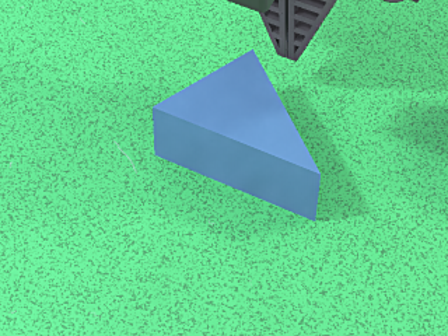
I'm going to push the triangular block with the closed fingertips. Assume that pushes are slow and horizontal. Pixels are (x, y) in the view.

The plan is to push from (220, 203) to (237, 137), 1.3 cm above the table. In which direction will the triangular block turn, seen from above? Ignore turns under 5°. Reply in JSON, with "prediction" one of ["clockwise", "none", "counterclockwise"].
{"prediction": "none"}
